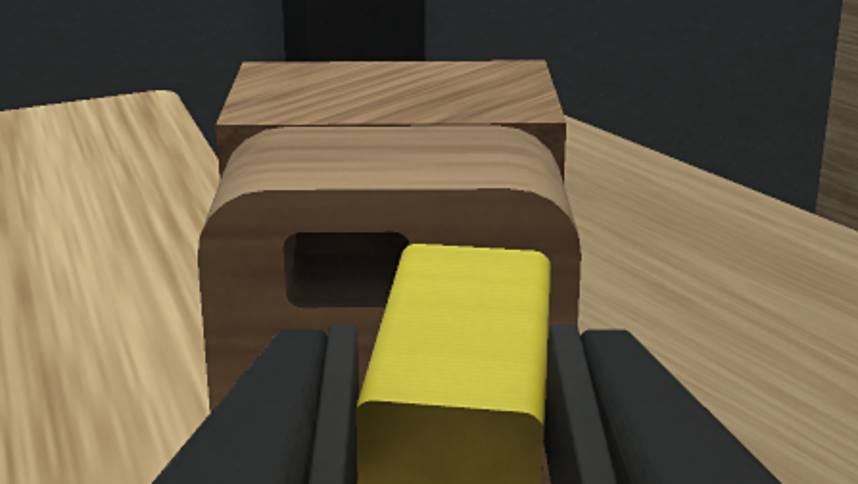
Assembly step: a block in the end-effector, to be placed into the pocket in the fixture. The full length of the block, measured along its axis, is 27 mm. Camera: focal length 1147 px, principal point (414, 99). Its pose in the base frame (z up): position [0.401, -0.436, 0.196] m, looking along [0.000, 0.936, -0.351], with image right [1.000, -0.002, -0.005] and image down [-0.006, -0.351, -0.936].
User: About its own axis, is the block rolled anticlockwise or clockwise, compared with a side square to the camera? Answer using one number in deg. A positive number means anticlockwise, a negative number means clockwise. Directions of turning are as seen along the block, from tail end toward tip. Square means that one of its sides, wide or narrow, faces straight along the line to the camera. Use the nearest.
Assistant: +7.1
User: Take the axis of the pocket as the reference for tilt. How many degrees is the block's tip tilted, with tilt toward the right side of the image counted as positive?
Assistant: 7.6°
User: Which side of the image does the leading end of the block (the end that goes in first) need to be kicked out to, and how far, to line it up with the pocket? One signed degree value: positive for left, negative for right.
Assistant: 7.6°
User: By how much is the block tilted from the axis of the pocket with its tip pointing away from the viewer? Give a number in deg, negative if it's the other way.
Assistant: +0.1
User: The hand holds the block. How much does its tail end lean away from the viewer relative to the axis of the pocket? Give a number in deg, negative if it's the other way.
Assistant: -0.1
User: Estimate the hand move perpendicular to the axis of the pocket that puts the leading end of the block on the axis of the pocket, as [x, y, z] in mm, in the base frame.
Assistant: [-14.8, 0.0, -13.2]
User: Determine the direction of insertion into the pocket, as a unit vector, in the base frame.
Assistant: [0.00, 1.00, 0.00]
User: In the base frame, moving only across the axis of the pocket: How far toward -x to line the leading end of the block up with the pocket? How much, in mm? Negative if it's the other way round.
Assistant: +15
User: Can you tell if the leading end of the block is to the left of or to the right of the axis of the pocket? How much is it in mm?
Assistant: 15 mm right
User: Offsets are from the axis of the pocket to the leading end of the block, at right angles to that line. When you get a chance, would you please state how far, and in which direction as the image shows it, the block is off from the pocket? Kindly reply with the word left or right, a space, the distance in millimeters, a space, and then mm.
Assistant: right 15 mm
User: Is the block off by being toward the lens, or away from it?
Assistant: Toward the lens, 13 mm.
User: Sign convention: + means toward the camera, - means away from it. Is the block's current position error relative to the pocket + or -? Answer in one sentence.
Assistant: The error is +.
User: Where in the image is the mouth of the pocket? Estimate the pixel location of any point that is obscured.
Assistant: (347, 270)
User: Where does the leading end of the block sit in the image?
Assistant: (474, 290)
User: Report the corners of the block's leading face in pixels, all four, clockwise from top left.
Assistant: (401, 242), (551, 251), (547, 336), (401, 326)
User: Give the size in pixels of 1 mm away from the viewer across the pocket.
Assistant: 6.8
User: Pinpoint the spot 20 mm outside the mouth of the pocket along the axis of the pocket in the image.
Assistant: (338, 357)
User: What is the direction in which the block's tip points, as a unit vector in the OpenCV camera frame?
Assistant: [0.13, -0.34, 0.93]
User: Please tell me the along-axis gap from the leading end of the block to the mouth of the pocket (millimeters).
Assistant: 28
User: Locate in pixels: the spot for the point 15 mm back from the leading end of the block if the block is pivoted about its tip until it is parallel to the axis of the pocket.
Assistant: (483, 374)
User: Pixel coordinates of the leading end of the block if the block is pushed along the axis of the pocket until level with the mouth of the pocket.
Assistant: (463, 176)
